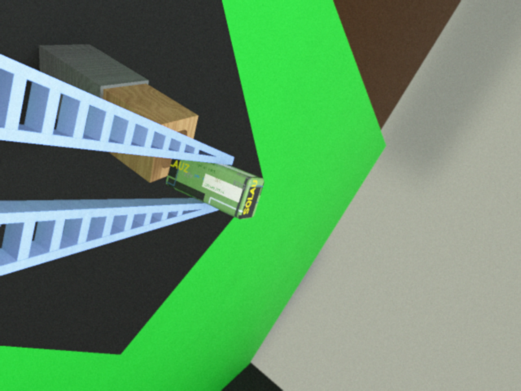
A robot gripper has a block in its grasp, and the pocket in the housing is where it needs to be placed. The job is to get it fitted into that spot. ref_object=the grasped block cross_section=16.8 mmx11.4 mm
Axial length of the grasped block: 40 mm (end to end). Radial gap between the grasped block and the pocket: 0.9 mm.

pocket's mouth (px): (174, 149)
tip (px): (178, 167)
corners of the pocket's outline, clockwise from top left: (167, 134), (188, 128), (181, 162), (161, 169)
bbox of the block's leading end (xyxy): [165, 148, 190, 184]
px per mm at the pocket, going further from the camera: 1.3
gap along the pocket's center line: 11.4 mm
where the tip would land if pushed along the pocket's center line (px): (159, 154)
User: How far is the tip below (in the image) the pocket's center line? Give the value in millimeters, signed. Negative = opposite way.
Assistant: 5.8
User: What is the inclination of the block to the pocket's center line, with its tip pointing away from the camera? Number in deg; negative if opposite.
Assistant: 8
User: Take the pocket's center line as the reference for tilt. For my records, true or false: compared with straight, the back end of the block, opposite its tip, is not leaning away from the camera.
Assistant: True
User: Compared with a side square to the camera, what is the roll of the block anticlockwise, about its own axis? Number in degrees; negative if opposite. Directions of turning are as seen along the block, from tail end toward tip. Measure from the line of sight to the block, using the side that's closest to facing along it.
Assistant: 12
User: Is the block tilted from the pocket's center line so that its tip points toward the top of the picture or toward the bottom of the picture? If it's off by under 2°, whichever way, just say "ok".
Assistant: down
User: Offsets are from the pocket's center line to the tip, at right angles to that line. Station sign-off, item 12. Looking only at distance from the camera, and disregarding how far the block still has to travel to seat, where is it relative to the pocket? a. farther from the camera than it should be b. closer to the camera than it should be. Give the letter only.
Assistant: b
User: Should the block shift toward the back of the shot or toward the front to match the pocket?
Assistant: Toward the back
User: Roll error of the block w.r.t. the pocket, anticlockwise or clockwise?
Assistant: clockwise
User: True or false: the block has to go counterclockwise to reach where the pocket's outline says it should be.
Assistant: True.
